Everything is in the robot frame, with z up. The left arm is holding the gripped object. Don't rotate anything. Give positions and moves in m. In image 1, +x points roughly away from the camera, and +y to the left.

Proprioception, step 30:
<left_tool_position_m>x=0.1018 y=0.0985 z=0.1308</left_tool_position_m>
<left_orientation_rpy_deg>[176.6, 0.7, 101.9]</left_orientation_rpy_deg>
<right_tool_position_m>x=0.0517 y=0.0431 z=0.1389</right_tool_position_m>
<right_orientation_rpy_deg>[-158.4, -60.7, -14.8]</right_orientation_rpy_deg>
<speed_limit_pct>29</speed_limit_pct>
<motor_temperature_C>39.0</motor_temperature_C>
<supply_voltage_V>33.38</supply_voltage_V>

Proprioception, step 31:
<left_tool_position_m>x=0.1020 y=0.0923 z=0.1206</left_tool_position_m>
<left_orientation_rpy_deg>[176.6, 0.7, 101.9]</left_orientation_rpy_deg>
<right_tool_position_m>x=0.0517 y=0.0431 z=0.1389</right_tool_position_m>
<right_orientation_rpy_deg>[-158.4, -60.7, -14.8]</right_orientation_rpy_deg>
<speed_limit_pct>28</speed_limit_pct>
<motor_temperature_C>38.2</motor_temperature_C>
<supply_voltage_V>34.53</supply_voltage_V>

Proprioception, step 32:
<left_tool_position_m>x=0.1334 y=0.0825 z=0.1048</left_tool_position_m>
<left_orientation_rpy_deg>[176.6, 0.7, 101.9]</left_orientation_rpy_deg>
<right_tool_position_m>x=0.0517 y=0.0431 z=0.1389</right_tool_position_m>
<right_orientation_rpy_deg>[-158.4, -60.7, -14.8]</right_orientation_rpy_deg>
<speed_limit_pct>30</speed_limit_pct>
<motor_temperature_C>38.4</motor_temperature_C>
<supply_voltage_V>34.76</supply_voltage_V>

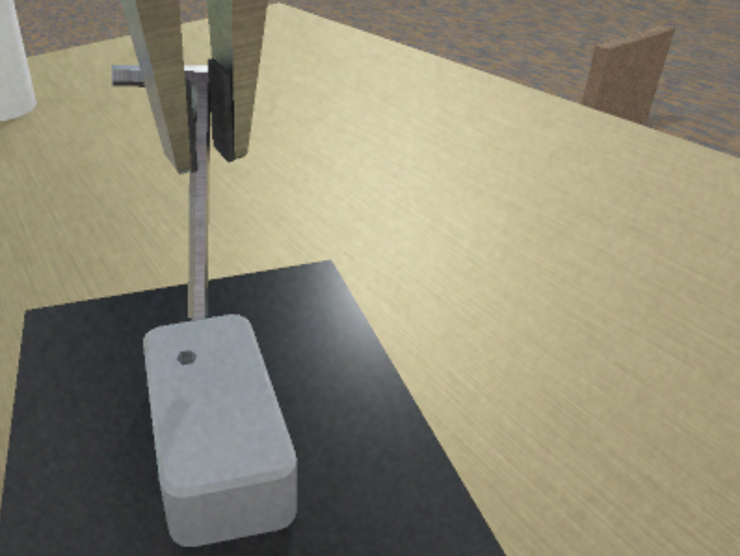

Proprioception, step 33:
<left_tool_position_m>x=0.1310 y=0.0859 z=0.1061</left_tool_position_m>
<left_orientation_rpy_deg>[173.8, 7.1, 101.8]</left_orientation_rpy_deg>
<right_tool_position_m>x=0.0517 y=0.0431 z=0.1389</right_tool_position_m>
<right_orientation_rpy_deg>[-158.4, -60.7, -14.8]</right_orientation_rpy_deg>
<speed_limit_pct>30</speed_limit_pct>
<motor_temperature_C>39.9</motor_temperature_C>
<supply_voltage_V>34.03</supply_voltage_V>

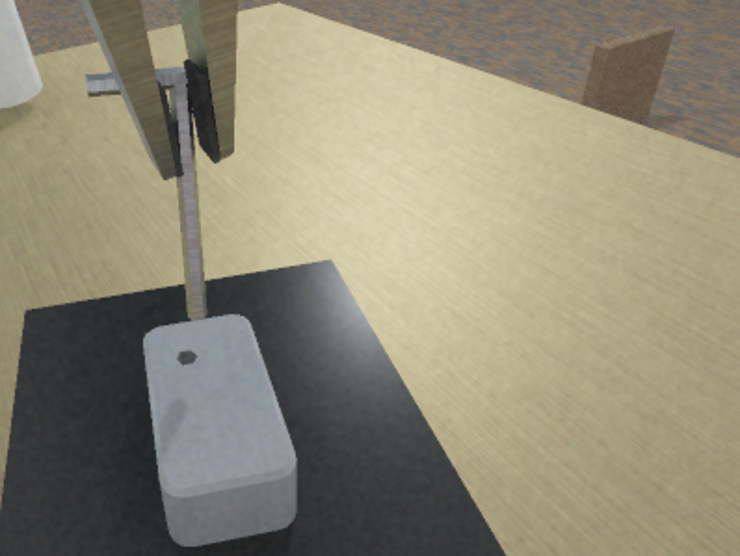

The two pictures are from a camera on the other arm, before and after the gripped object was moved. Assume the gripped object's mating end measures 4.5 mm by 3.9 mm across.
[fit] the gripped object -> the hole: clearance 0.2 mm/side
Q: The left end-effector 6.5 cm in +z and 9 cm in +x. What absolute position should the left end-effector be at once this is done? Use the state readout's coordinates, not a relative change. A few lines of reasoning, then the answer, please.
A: Now at x=0.1310 y=0.0859 z=0.1061
Move by x=0.0900 y=0.0000 z=0.0650
x: 0.1310 + 0.0900 = 0.2210
y: 0.0859 + 0.0000 = 0.0859
z: 0.1061 + 0.0650 = 0.1711
Answer: x=0.2210 y=0.0859 z=0.1711
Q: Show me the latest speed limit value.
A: 30%
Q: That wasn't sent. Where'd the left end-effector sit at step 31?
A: x=0.1020 y=0.0923 z=0.1206
